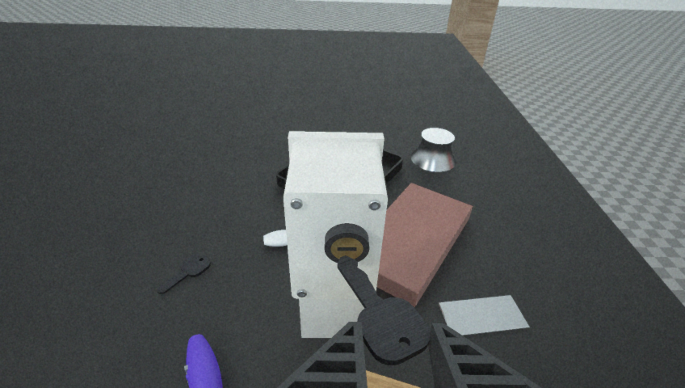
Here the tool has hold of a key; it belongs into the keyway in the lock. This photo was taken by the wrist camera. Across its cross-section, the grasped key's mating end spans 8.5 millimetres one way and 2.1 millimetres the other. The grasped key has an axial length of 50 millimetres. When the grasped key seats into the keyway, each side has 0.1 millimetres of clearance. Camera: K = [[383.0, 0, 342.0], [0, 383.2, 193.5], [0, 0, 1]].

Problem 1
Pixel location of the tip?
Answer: [342, 258]
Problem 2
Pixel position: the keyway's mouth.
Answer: [346, 249]
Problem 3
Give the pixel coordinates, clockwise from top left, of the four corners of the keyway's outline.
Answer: [337, 247], [356, 247], [356, 251], [337, 250]
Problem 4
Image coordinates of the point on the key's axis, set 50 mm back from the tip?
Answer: [411, 355]
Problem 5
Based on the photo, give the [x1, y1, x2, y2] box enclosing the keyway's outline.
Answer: [337, 247, 356, 251]
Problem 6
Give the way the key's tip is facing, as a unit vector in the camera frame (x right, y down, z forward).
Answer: [-0.46, -0.54, 0.70]
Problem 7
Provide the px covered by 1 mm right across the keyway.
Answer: 2.2
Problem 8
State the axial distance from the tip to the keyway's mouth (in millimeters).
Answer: 7 mm
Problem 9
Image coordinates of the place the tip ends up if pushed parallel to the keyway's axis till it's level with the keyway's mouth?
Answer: [342, 245]
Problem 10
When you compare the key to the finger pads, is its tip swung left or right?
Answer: Left
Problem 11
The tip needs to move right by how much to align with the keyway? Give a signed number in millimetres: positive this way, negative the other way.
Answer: 2
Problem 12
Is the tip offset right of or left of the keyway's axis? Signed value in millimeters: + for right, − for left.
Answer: -2
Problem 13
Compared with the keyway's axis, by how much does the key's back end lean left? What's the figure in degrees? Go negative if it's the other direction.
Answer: -27
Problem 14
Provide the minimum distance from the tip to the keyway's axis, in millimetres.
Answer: 3 mm
